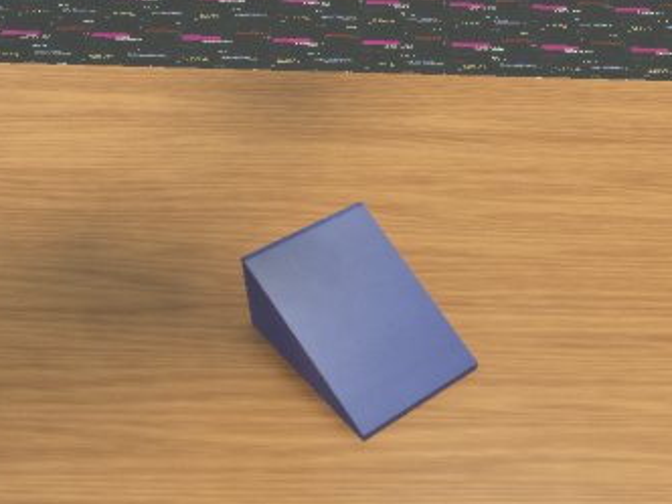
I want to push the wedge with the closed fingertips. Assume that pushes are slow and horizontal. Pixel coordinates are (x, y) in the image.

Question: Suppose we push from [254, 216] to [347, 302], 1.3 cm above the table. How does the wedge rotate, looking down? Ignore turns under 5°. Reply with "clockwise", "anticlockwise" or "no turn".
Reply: no turn
